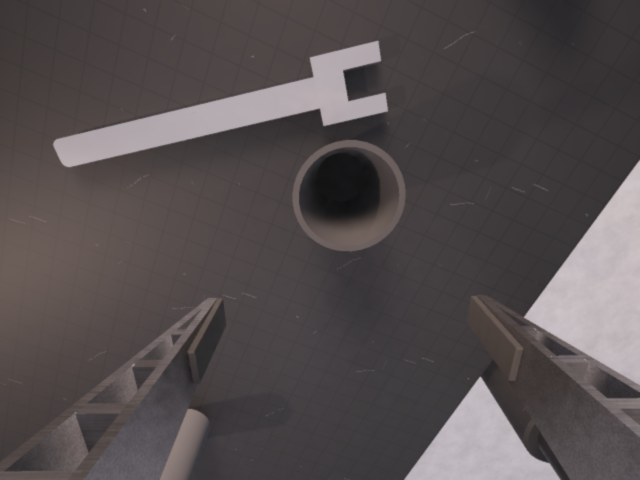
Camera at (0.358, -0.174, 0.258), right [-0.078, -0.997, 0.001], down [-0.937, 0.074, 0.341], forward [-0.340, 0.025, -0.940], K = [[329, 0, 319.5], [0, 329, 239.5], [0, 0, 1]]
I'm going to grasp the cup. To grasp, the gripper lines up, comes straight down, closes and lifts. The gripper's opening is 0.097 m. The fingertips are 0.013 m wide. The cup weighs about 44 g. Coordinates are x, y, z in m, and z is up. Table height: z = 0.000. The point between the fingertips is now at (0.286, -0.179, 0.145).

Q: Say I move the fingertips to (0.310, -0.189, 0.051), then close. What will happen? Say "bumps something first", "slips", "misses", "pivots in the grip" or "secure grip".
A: secure grip

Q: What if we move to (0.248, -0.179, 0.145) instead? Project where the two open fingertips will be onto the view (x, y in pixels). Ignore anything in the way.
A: (240, 386) and (461, 384)

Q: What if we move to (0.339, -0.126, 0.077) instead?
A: (144, 166) and (324, 164)
